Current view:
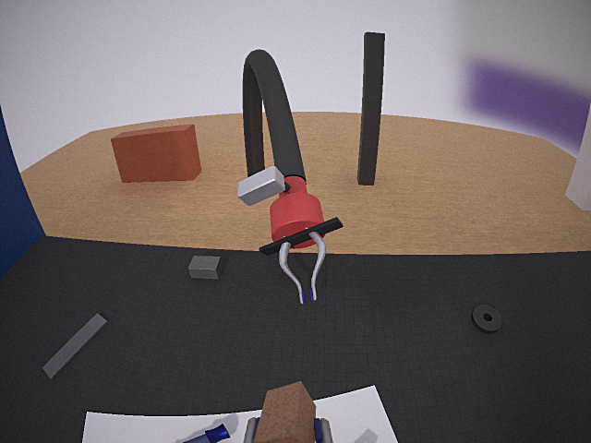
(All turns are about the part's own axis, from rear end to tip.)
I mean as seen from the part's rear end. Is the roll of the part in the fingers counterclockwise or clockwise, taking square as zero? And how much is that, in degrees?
Counterclockwise, 26 deg
